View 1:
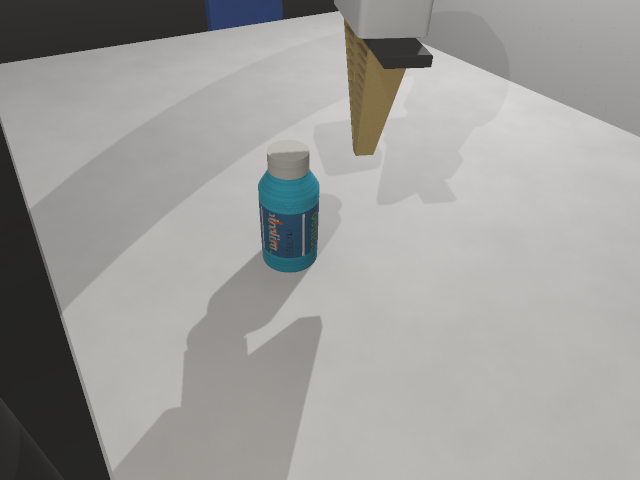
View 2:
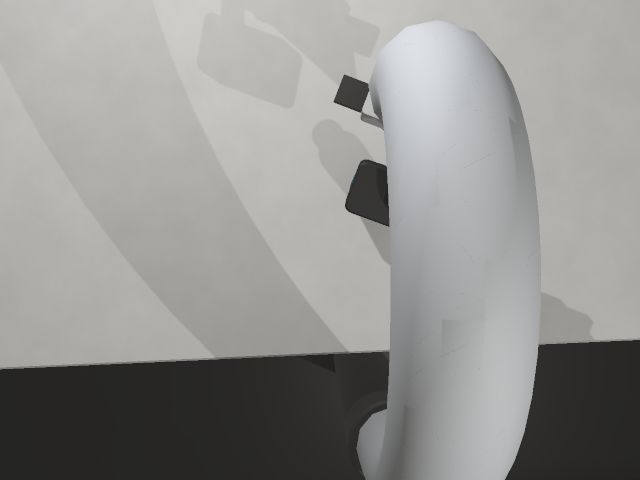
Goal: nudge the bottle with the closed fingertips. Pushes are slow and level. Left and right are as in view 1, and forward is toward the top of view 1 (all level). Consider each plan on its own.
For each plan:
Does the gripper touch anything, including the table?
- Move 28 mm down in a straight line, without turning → No
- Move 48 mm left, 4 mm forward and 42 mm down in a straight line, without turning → Yes
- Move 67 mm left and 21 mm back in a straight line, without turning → Yes
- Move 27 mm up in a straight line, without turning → No
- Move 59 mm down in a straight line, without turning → No
